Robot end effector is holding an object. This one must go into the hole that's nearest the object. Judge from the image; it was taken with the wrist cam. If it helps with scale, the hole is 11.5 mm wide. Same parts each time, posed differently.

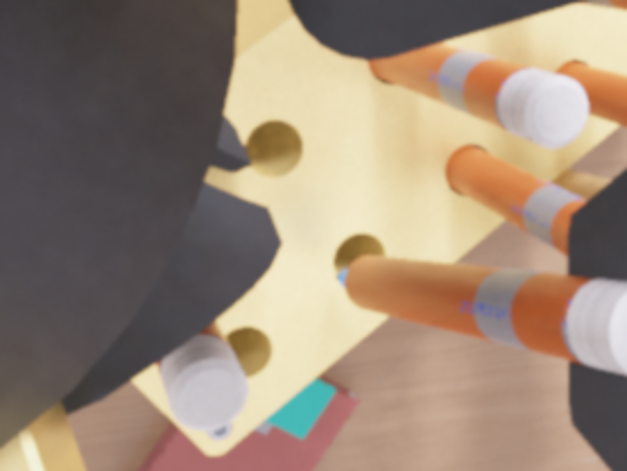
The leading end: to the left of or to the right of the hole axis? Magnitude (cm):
left, 0.68 cm

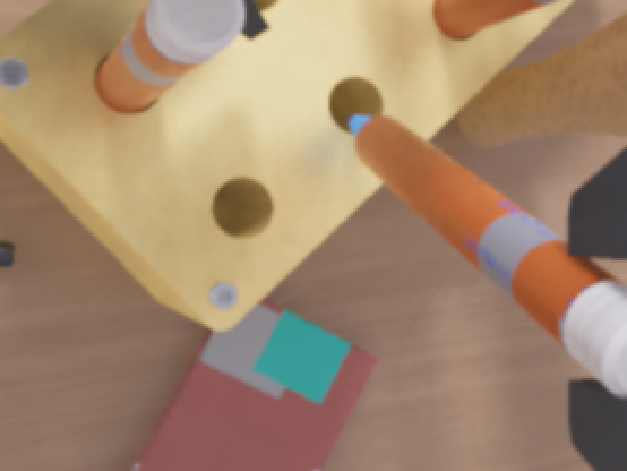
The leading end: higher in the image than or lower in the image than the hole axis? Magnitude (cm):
lower, 0.19 cm

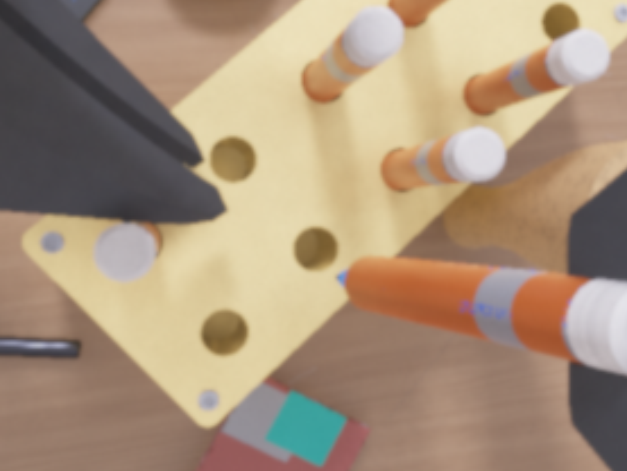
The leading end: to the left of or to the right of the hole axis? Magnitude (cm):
left, 0.29 cm

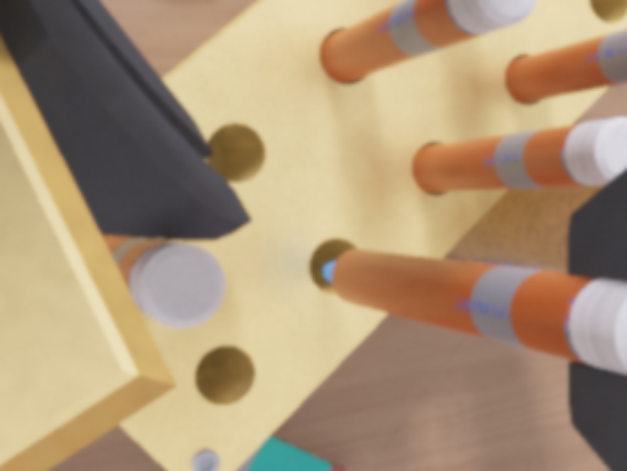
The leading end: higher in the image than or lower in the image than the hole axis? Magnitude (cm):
lower, 0.12 cm

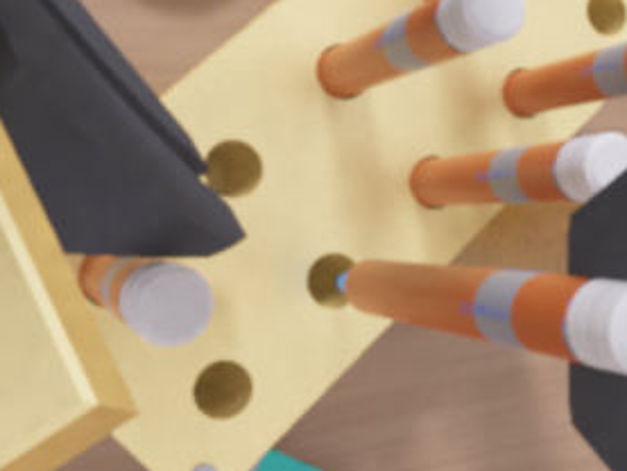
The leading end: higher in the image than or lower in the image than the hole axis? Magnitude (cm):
higher, 0.01 cm
